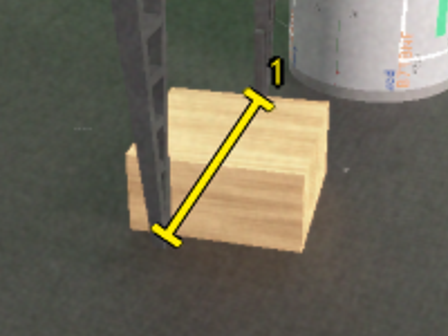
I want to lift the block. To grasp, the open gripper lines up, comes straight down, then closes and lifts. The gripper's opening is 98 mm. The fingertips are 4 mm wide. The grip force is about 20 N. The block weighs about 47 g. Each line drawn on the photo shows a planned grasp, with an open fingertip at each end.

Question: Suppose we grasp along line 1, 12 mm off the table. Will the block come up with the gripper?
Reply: Yes.
